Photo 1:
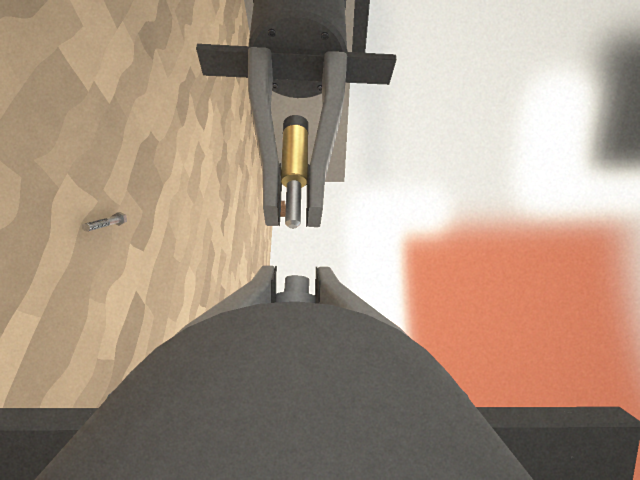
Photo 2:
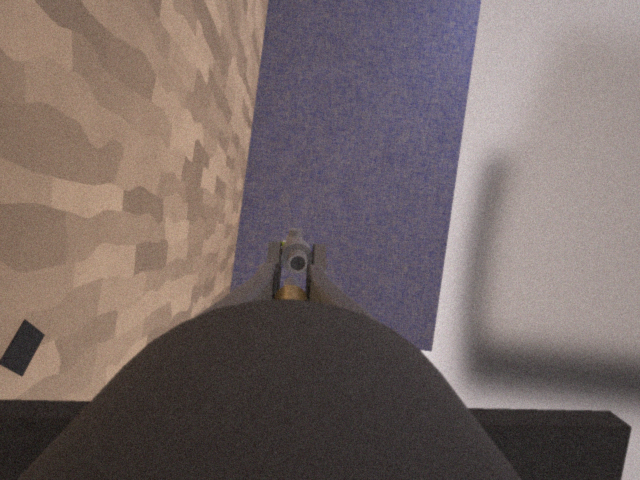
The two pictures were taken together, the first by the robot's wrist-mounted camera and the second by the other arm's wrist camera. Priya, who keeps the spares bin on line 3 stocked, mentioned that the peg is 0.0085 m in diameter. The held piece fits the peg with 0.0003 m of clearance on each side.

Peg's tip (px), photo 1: (292, 226)
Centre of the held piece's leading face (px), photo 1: (297, 278)
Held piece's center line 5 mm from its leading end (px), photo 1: (296, 287)
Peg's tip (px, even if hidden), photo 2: (291, 283)
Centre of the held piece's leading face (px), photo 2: (297, 263)
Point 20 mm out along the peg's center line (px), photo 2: (292, 273)
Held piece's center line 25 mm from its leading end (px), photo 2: (295, 251)
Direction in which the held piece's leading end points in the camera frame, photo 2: [0.11, 0.23, -0.97]
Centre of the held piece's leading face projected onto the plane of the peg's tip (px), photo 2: (298, 274)
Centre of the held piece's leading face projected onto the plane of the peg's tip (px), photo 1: (298, 231)

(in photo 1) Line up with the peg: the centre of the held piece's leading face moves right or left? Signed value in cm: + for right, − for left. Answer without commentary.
-0.3

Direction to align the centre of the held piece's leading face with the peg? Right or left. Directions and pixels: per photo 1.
Left

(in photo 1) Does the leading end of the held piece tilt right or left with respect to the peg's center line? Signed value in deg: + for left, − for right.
-3

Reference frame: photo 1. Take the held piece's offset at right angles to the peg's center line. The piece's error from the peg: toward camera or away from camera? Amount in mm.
Away from camera, 5 mm.

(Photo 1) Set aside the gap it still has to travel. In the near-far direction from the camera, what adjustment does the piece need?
Move it nearer the camera.

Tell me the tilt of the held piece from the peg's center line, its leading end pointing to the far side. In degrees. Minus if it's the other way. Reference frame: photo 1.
-5

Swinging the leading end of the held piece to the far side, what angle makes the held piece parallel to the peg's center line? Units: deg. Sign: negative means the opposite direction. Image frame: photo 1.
5
